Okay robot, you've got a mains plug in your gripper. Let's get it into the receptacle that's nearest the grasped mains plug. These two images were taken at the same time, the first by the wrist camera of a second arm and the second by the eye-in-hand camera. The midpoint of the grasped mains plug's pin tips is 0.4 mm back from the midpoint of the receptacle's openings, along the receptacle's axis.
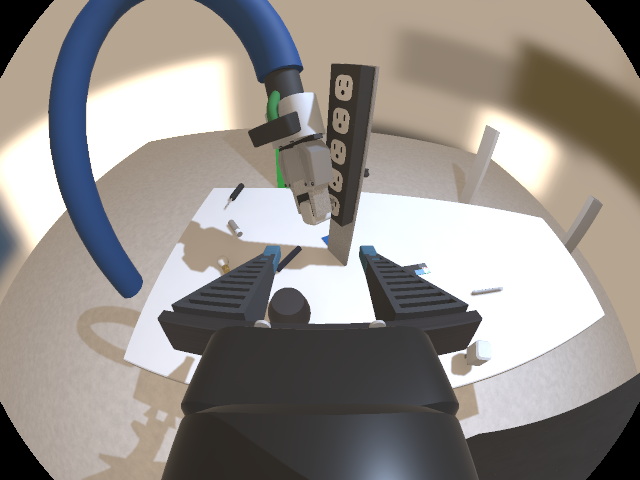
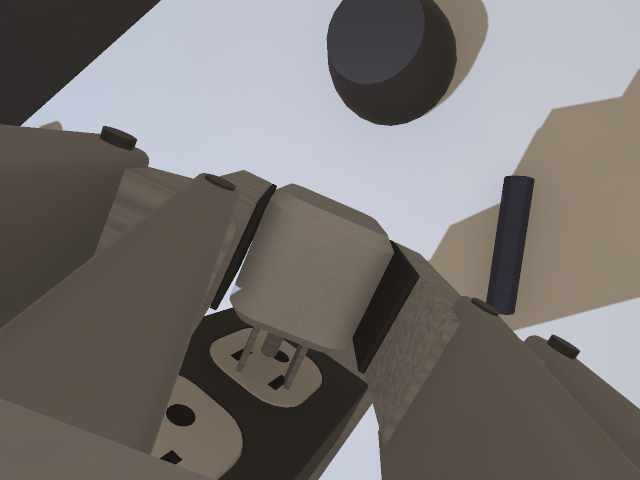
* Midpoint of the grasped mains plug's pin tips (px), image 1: [332, 203]
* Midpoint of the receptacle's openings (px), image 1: [332, 205]
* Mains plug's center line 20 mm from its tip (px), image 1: [321, 208]
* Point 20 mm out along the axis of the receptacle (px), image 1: [321, 209]
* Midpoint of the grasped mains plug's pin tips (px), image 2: [265, 363]
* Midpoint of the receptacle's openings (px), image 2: [269, 362]
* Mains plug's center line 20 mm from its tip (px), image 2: [294, 299]
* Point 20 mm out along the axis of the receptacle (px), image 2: [300, 300]
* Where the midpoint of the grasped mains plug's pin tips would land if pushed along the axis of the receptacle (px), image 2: [265, 365]
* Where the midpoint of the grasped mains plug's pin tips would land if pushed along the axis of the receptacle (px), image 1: [332, 203]

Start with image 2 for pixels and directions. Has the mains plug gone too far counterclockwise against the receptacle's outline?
Yes

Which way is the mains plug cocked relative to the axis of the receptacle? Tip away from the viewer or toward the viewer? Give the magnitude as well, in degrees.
0°

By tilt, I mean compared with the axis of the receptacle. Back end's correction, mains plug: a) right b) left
a

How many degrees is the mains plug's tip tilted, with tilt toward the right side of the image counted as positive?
2°

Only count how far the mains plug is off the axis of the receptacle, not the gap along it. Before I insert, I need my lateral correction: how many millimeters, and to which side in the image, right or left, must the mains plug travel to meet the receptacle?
0.7 mm, right

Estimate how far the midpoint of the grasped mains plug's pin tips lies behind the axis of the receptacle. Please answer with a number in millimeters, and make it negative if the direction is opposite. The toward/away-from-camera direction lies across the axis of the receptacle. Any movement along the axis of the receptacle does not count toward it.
-2.4

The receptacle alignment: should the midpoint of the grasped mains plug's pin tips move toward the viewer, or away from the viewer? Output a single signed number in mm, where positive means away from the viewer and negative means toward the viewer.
2.4
